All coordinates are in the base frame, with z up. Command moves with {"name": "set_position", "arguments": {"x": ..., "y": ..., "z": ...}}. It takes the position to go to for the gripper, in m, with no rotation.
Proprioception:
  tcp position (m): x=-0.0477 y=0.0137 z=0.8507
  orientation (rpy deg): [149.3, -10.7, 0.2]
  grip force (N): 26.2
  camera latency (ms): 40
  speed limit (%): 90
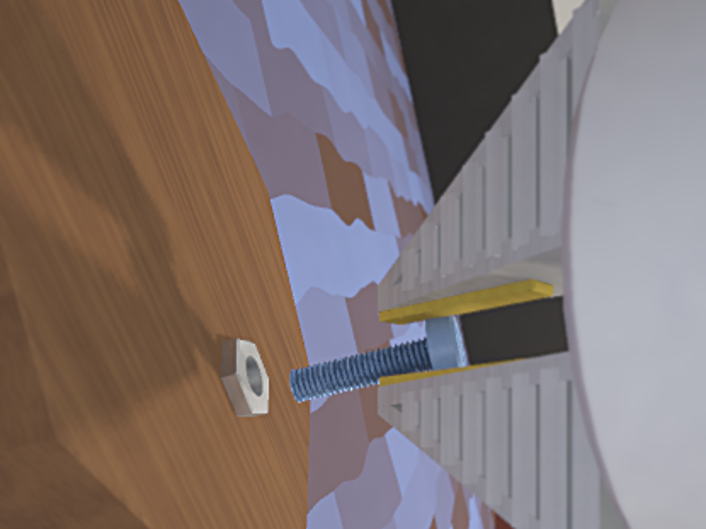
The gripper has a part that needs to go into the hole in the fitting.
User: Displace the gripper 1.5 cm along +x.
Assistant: {"name": "set_position", "arguments": {"x": -0.0327, "y": 0.0137, "z": 0.8507}}
